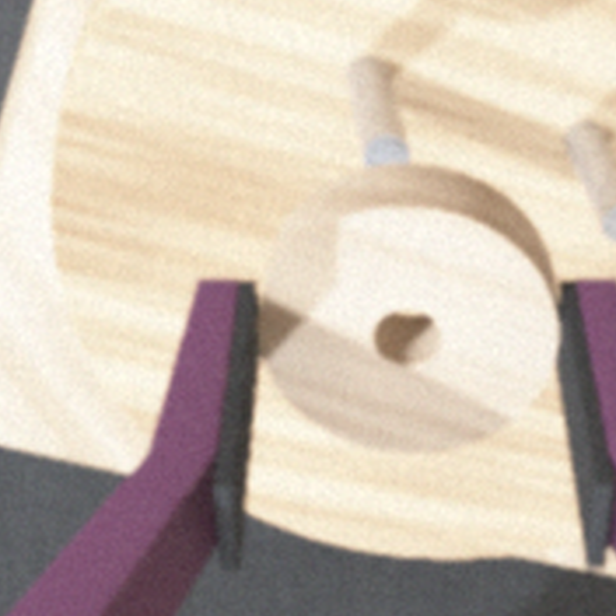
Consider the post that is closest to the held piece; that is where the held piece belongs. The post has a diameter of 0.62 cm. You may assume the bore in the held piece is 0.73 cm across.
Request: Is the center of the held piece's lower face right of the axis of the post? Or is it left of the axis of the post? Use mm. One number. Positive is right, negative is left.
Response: -1
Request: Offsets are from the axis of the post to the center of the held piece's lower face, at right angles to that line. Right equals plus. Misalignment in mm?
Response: -1 mm
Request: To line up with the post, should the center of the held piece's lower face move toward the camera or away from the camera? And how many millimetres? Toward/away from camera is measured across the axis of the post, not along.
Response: Away, 2 mm
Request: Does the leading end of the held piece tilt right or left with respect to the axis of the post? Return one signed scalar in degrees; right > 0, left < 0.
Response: 9
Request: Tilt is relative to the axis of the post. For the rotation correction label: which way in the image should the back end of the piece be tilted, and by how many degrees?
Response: Right, 9°
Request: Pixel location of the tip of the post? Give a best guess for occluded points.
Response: (386, 156)
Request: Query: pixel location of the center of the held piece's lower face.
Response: (410, 287)
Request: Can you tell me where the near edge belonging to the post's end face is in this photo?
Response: (382, 135)
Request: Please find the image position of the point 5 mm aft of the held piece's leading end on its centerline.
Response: (408, 313)
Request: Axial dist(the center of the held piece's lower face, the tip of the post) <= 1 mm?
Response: No
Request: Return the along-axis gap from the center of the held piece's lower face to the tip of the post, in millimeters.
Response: 33 mm
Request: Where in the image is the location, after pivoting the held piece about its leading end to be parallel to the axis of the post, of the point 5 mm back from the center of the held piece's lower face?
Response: (416, 313)
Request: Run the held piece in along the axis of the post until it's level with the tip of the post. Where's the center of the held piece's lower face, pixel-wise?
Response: (378, 144)
